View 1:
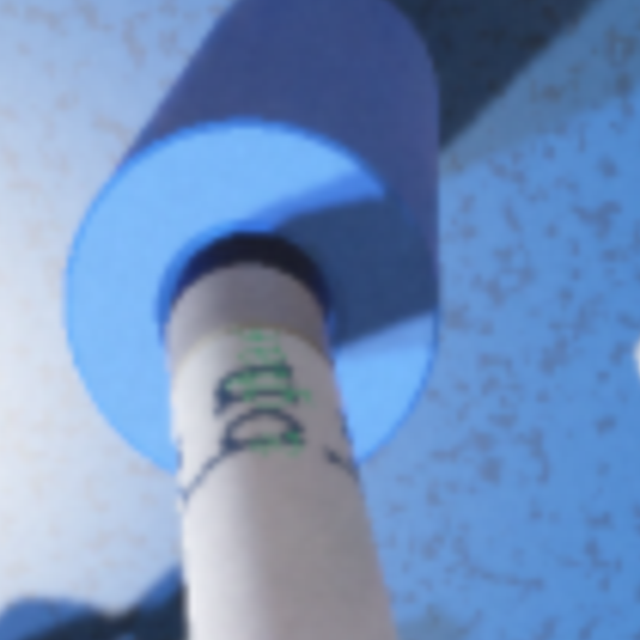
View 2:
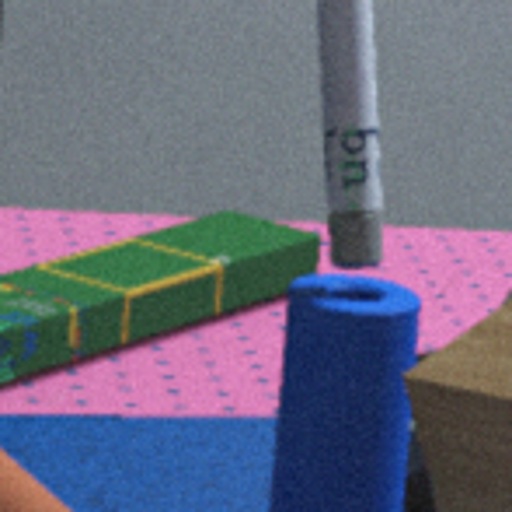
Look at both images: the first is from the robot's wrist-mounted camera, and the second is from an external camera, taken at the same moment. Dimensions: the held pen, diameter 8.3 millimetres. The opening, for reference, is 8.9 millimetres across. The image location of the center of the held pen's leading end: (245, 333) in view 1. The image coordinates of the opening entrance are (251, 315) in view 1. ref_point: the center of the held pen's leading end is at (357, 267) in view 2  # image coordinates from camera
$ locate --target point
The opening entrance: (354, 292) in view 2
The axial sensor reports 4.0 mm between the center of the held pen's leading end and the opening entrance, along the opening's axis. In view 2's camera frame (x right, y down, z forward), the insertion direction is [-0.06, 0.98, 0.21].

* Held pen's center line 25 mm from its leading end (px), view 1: (283, 570)
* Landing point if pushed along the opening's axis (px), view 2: (354, 292)
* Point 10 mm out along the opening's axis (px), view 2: (360, 229)
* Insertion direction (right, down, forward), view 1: [0.00, -0.44, 0.90]
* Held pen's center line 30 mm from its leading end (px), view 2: (347, 71)
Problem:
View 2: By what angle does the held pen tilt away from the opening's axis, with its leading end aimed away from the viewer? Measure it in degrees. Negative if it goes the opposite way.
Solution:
-9
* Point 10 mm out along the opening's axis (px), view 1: (236, 365)
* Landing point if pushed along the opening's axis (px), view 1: (251, 314)
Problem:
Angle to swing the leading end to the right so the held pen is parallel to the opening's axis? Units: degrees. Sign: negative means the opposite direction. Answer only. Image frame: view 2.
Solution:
-8
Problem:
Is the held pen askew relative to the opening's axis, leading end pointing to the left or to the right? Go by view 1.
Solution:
Left
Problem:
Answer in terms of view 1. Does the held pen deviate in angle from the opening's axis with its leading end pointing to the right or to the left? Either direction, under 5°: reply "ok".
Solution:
Left
